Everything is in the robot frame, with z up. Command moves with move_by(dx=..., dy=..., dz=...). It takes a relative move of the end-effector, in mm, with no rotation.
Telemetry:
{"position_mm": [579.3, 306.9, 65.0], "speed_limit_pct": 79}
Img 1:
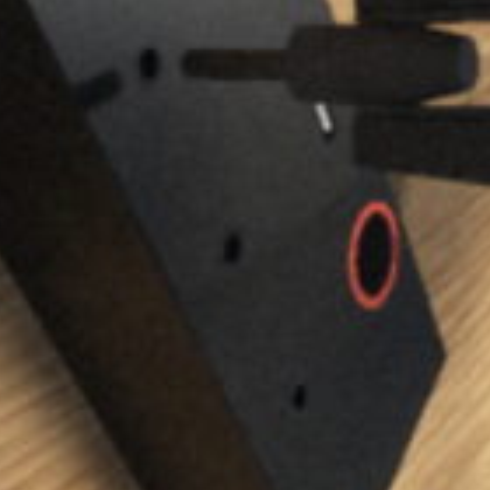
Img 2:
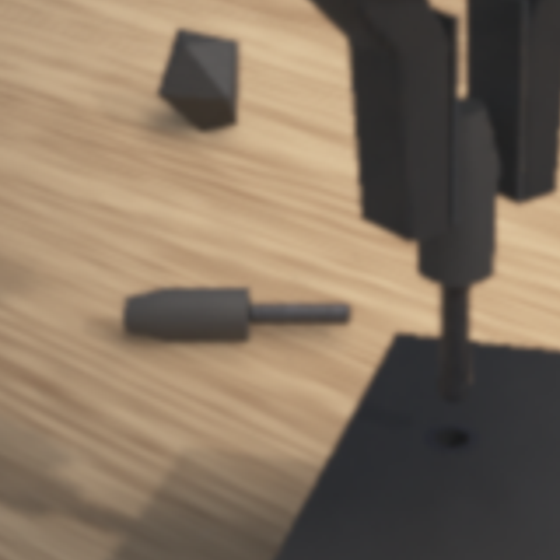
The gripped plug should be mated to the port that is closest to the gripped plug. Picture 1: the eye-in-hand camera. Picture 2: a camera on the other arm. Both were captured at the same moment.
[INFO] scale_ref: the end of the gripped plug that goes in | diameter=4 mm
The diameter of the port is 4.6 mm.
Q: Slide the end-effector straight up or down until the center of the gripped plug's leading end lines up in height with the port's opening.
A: move_by(dx=0.0, dy=0.0, dz=-6.1)
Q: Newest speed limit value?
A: 79%
